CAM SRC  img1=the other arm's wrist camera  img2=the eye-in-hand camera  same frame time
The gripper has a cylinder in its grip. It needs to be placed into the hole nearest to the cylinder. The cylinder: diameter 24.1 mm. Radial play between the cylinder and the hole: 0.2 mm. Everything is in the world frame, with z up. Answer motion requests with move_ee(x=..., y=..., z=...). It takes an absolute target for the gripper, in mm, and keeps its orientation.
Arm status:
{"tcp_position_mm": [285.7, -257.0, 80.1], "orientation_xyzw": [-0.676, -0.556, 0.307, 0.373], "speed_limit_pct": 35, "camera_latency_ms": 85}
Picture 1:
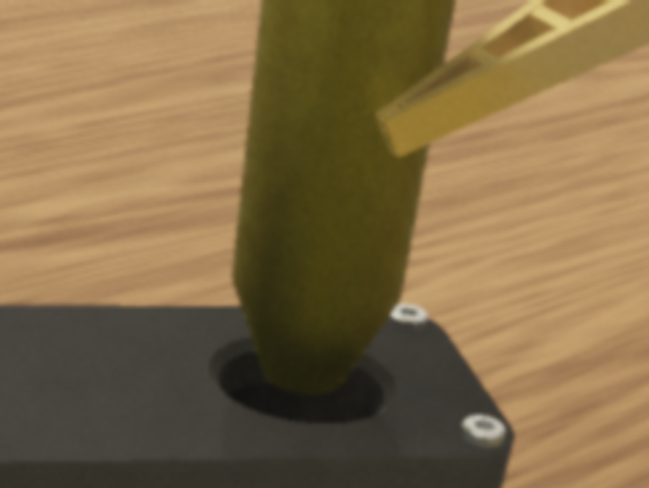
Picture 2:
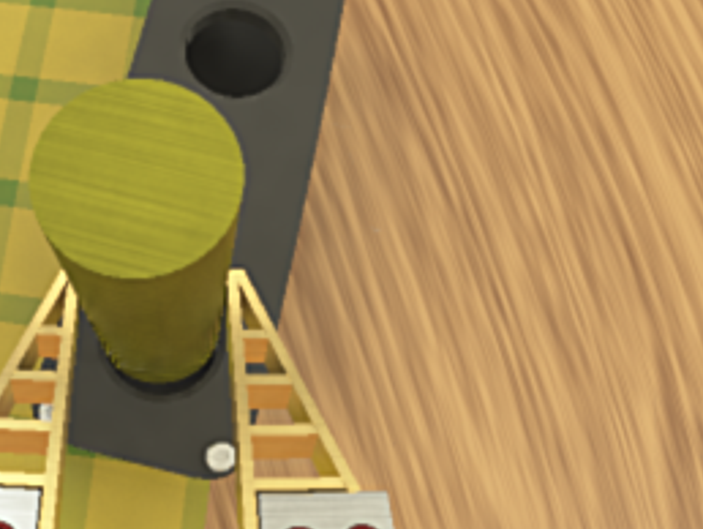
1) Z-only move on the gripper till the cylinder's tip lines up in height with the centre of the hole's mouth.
move_ee(x=285.7, y=-257.0, z=79.3)

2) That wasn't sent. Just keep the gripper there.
move_ee(x=285.7, y=-257.0, z=80.1)
